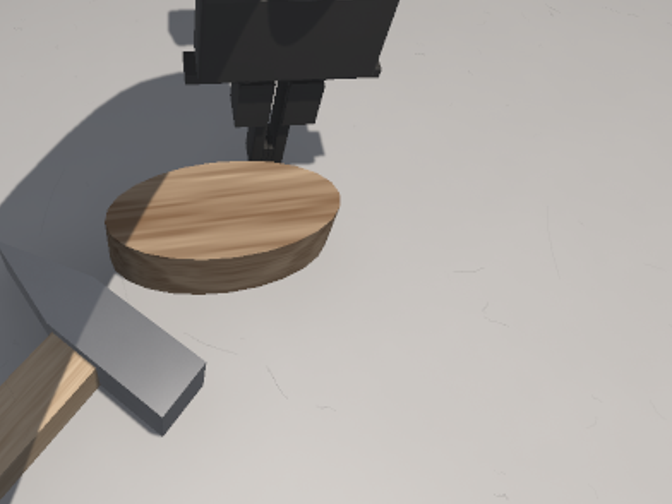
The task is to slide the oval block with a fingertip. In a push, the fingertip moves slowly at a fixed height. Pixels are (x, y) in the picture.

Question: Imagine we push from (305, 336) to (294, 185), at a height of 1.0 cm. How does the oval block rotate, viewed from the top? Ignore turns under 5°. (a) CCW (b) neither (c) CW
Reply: a
